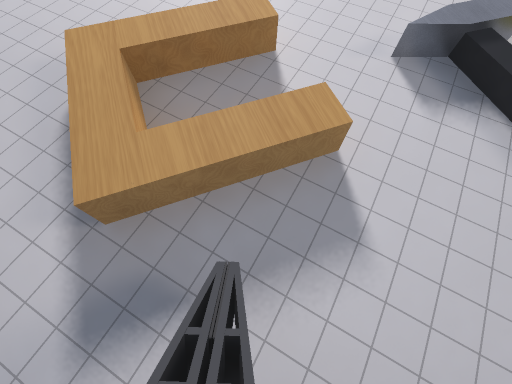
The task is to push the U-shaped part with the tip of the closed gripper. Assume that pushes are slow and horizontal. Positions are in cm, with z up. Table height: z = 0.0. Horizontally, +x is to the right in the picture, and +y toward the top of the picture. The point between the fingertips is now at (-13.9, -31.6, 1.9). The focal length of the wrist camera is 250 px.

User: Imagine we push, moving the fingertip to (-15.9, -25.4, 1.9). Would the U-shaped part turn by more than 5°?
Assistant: No

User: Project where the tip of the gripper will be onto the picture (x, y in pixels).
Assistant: (191, 145)

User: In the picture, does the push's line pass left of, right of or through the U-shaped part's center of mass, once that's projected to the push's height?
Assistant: Through it
